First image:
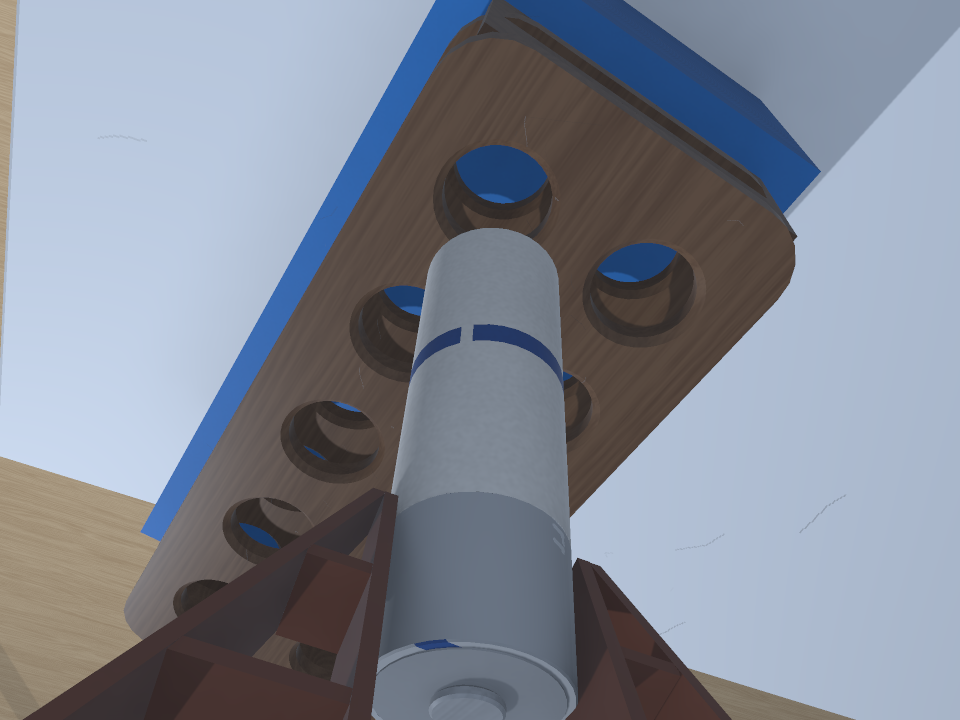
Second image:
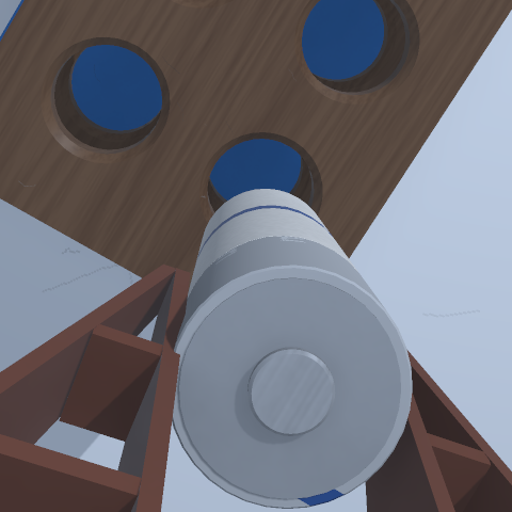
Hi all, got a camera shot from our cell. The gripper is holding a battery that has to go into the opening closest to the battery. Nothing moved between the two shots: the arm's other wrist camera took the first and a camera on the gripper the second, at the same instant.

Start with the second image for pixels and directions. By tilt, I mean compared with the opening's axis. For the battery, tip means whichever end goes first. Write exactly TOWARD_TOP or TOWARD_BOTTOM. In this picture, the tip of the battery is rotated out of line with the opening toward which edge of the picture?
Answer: TOWARD_BOTTOM
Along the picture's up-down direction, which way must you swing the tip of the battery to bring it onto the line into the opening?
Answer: Upward
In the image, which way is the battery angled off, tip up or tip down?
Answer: Tip down
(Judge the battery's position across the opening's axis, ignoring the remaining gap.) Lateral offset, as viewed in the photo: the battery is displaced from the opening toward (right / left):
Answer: Left
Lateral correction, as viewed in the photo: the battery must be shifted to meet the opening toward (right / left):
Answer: Right
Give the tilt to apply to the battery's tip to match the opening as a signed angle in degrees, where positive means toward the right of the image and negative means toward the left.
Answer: -2°
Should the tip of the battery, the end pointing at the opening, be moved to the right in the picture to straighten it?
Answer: No
